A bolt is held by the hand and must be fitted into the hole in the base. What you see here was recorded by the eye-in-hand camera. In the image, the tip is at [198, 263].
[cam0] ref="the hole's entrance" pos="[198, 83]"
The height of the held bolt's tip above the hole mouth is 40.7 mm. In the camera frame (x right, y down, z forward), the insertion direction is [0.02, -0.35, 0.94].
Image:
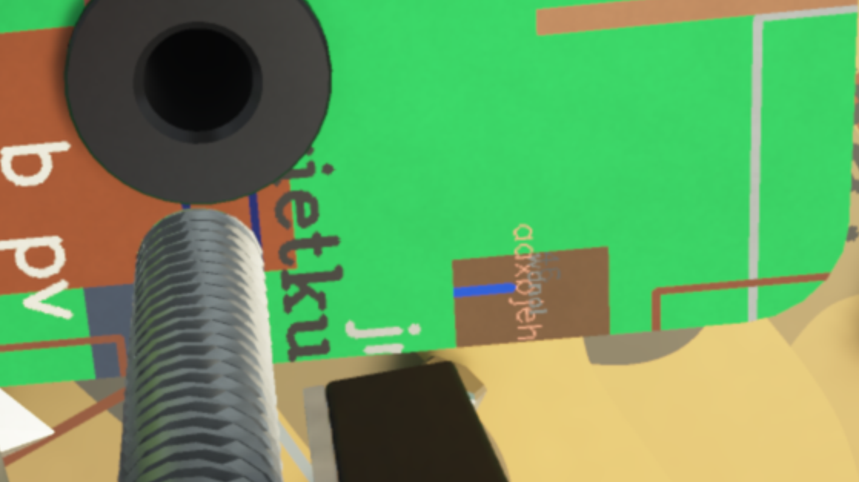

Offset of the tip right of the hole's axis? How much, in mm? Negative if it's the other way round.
0

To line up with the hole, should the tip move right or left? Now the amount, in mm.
0 mm

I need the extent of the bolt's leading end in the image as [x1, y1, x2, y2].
[136, 206, 261, 319]

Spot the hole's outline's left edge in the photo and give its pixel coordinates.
[142, 84]

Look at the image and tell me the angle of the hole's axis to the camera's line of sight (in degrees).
20°

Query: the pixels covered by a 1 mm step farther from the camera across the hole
9.5

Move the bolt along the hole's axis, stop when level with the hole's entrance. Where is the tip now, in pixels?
[197, 85]
